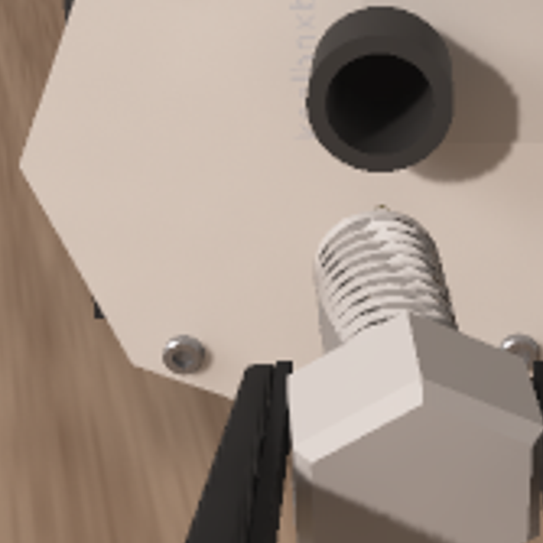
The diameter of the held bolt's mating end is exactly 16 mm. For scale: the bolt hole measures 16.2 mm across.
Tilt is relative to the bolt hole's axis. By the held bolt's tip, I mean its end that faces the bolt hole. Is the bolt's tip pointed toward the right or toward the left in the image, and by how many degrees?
Toward the left, 8°
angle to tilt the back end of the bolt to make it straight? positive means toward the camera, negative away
+5°
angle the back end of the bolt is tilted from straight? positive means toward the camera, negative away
-5°
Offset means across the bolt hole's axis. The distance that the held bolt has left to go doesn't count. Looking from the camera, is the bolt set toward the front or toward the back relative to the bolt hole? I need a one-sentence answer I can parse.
It is set toward the back.
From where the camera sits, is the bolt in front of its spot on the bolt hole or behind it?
behind
